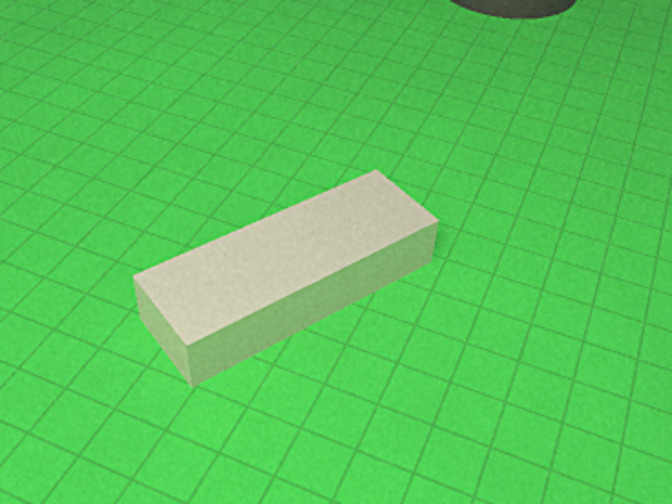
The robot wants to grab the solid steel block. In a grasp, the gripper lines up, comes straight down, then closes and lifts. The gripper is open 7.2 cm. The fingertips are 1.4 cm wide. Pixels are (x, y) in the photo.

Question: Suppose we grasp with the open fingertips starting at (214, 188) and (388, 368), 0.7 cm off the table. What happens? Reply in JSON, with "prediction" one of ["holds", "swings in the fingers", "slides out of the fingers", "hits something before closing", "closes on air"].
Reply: {"prediction": "holds"}
